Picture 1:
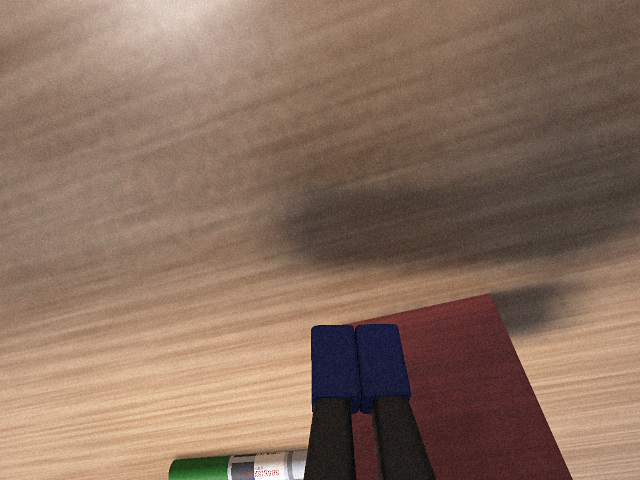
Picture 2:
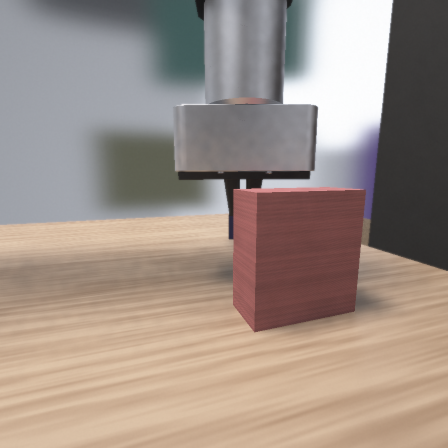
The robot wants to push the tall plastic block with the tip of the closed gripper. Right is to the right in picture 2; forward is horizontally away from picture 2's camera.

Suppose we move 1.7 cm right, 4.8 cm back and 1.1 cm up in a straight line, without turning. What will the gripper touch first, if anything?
The tall plastic block
